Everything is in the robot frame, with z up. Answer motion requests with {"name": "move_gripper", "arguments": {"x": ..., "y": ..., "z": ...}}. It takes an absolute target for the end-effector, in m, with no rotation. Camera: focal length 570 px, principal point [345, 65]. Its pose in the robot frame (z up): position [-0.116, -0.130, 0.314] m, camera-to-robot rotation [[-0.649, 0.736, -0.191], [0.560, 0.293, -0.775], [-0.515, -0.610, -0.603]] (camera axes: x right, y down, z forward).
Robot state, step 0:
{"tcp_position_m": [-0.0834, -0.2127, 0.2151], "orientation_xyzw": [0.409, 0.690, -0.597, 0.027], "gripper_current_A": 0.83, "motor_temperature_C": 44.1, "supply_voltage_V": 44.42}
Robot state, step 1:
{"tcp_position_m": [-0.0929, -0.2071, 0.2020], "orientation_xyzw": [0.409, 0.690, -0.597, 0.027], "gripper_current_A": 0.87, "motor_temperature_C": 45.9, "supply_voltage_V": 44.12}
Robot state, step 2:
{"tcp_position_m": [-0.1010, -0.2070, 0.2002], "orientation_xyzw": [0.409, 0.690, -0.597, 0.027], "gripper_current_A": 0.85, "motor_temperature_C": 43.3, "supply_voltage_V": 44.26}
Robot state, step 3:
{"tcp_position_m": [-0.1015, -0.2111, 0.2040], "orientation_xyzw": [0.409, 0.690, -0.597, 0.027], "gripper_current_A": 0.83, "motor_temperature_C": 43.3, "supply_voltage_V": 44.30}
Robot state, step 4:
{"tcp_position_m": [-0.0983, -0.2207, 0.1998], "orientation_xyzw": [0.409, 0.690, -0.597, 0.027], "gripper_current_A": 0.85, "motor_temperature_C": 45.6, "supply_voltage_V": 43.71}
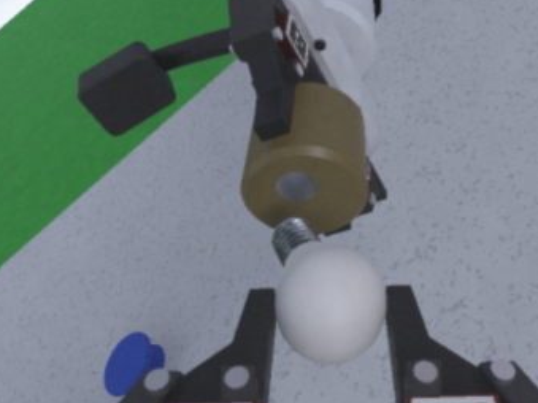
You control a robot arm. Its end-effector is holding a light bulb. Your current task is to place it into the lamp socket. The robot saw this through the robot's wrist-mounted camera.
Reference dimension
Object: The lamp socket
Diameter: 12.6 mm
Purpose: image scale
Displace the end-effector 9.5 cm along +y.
{"name": "move_gripper", "arguments": {"x": -0.0983, "y": -0.1257, "z": 0.1998}}
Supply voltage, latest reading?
43.71 V
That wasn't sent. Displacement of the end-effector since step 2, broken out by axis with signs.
[0.0027, -0.0137, -0.0004]
